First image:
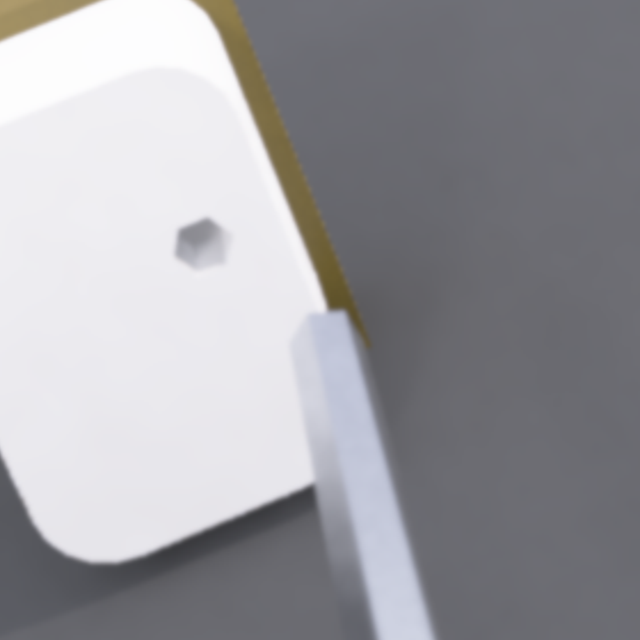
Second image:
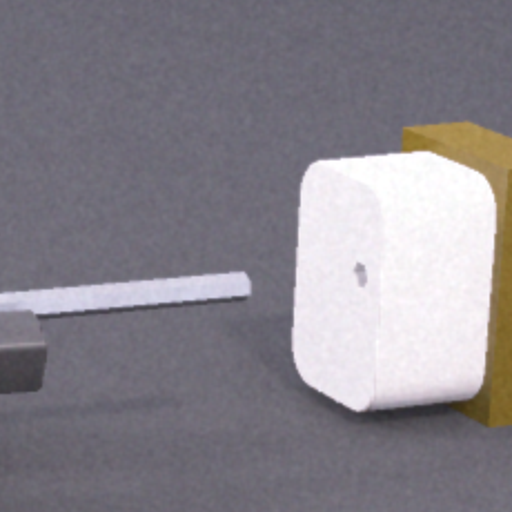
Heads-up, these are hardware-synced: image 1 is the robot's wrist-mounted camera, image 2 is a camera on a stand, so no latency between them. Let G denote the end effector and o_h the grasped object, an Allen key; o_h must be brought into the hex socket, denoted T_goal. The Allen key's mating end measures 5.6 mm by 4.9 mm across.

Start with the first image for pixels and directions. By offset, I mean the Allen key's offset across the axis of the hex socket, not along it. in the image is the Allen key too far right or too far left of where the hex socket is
too far right
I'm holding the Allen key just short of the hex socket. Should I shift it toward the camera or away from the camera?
I should shift it away from the camera.
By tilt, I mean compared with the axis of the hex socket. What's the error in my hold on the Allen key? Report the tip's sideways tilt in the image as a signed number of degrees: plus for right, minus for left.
3°
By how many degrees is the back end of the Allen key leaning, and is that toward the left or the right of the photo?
3°, toward the left.
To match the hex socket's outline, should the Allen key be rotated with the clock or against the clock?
against
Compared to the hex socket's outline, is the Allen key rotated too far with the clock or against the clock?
with
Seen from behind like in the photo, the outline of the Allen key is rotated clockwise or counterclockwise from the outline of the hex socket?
clockwise
